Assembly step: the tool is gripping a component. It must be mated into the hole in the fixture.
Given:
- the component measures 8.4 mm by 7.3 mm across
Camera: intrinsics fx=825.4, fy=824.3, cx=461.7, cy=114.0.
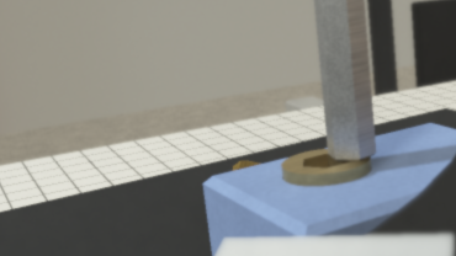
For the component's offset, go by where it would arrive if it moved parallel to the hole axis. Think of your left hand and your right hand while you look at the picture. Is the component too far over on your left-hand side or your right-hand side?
It's too far over on the right-hand side.

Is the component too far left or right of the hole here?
right

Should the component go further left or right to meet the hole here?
left
